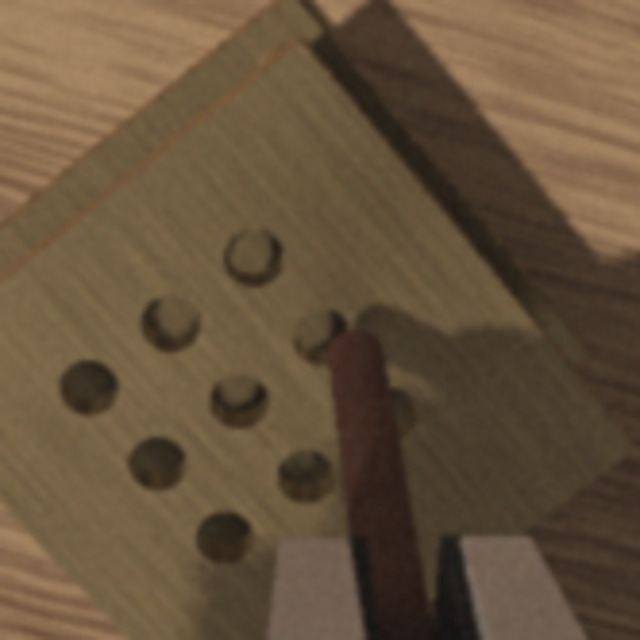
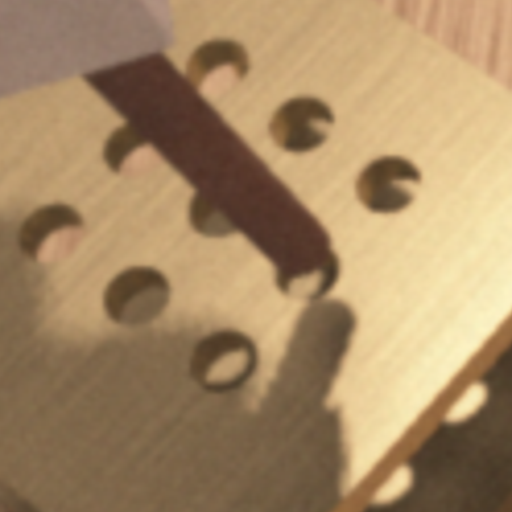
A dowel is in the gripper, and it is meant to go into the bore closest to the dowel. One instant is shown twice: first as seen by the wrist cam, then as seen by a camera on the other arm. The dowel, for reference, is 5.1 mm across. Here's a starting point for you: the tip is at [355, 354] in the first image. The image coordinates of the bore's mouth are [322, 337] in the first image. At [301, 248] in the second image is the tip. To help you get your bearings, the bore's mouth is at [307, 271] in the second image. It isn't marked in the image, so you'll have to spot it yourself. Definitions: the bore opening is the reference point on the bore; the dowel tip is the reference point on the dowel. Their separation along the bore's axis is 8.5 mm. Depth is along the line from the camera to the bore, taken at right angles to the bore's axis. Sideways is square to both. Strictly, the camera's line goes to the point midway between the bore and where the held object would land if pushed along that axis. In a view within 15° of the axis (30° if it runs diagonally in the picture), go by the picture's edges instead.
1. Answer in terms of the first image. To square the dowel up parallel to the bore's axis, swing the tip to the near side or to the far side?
Far side
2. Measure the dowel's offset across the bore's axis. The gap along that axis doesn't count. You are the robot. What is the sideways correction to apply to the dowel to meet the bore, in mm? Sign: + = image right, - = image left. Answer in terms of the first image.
-2.7 mm
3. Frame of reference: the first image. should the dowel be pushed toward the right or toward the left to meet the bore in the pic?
toward the left
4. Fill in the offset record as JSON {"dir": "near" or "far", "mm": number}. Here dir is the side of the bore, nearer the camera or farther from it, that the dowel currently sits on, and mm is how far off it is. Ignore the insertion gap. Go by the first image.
{"dir": "near", "mm": 0.9}
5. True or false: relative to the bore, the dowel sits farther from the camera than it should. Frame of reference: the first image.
False
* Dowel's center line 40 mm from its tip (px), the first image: [393, 604]
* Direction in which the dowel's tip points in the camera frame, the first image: [0.00, -0.42, 0.91]
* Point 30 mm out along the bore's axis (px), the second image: [203, 90]
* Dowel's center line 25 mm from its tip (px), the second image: [165, 108]
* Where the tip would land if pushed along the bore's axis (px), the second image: [327, 294]
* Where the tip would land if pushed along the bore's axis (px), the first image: [350, 324]
